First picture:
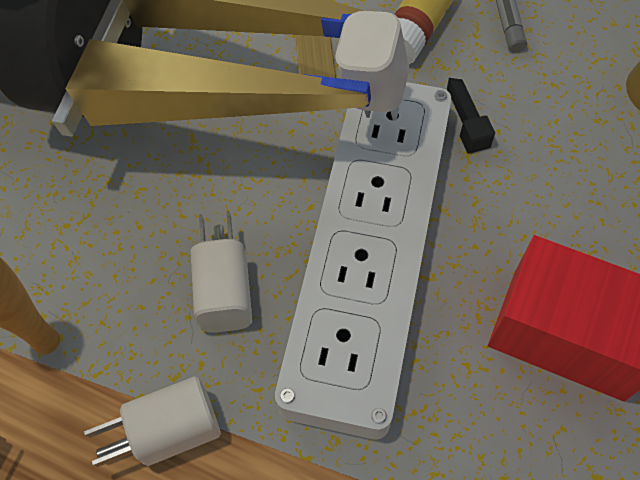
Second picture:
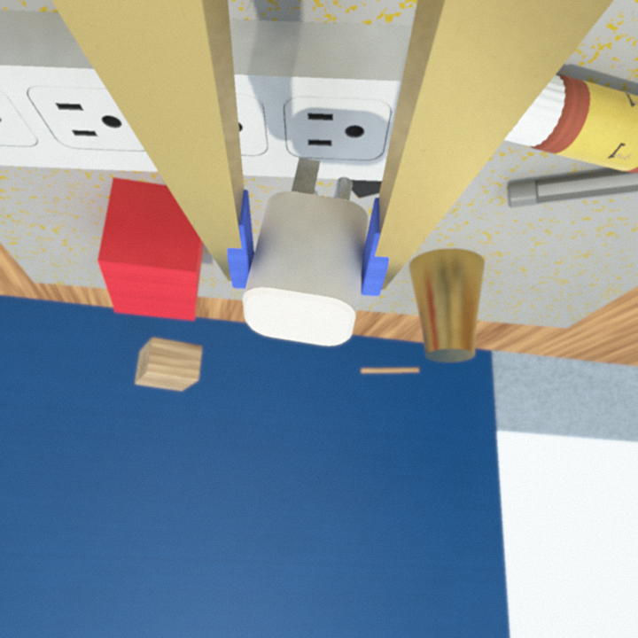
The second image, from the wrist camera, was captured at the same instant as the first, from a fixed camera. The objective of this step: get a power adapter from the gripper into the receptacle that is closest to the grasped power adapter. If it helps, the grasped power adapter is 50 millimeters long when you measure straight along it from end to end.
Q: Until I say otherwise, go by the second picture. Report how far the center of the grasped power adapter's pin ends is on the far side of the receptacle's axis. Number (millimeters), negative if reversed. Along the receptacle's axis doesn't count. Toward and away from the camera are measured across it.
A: -3
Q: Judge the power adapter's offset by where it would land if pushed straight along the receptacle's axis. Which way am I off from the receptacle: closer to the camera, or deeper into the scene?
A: Closer to the camera.
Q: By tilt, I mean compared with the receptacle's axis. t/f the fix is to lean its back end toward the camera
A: false
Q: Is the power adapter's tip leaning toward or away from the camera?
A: It's leaning away from the camera.
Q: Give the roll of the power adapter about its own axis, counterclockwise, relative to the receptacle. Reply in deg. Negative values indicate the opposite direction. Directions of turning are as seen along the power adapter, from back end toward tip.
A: -2
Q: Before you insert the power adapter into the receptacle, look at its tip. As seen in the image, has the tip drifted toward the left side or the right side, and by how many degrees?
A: The right side, 6 degrees
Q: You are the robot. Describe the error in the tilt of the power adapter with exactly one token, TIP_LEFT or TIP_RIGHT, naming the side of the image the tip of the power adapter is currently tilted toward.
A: TIP_RIGHT
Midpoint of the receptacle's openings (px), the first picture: [390, 124]
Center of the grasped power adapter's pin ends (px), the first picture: [385, 104]
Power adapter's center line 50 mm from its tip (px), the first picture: [367, 39]
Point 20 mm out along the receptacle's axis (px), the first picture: [393, 100]
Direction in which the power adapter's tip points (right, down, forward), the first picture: [0.22, 0.36, 0.91]
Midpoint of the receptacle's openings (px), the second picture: [336, 130]
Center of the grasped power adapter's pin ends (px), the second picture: [325, 178]
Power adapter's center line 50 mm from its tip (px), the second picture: [297, 319]
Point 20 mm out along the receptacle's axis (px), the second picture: [334, 184]
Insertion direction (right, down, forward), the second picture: [0.04, -0.94, 0.34]
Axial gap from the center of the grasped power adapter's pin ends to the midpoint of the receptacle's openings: 20 mm
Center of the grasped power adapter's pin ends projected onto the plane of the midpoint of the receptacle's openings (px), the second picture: [327, 123]
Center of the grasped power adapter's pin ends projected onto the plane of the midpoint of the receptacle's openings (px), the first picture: [382, 128]
